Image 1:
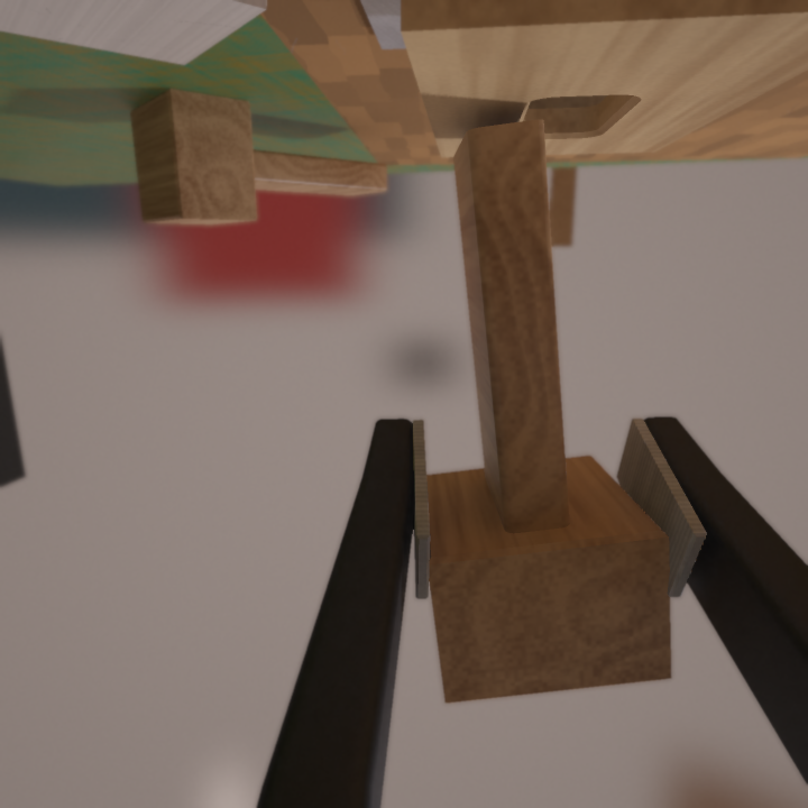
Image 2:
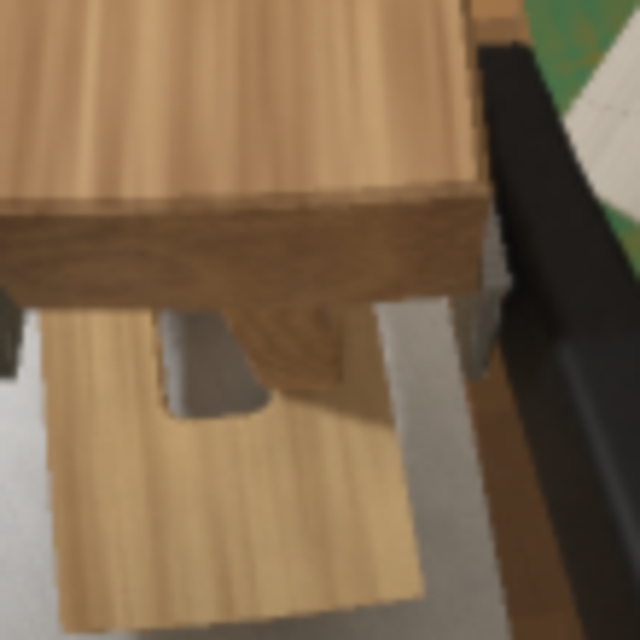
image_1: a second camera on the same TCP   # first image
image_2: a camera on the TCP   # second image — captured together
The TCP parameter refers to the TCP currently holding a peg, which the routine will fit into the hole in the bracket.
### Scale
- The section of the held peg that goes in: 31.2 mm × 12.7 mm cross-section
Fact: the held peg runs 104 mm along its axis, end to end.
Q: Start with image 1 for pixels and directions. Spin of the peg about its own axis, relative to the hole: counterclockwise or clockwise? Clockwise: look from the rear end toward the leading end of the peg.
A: Clockwise
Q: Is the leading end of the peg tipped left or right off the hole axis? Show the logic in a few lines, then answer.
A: Leading end at (492, 141)
50 mm back along its center line: (514, 400)
If it were straight, that would be at (485, 401)
The difference has a component of 28.9 px right
At about 4.89 px/mm, that's 28.9 / 4.89 = 5.9 mm
Its rear end leans asin(5.9 / 50) = 7° that way, so its leading end points left
Answer: Left
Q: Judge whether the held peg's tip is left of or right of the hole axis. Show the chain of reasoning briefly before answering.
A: Leading end at (492, 141), hole at (568, 121)
Gap along the axis ≈ 3.0 mm
Pushed straight in, it lands at (493, 123)
Its miss has a component of 75.7 px left
Scale that way ≈ 5.57 px/mm
Offset = 75.7 / 5.57 = 13.6 mm
Answer: Left
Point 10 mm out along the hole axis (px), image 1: (565, 179)
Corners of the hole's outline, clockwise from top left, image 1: (533, 99), (640, 95), (595, 137), (517, 139)
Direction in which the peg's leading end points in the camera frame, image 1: [-0.13, -0.96, -0.24]
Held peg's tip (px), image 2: (299, 292)
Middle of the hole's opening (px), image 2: (210, 310)
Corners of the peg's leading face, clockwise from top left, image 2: (256, 200), (337, 196), (344, 387), (258, 391)
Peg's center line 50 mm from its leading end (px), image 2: (266, 182)
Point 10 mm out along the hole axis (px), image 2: (209, 292)
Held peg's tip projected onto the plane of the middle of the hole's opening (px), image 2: (298, 297)
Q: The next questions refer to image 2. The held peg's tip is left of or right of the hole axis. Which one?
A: Right
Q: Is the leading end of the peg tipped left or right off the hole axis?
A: Right
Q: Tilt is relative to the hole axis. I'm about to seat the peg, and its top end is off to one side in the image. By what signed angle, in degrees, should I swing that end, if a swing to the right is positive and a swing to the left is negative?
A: 7°
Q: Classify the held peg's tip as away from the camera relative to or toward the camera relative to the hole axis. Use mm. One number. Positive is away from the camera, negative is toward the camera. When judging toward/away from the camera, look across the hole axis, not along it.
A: 2.7
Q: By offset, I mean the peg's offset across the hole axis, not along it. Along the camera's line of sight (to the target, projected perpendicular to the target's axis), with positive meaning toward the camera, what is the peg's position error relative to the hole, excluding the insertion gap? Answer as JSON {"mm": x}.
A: {"mm": -2.7}
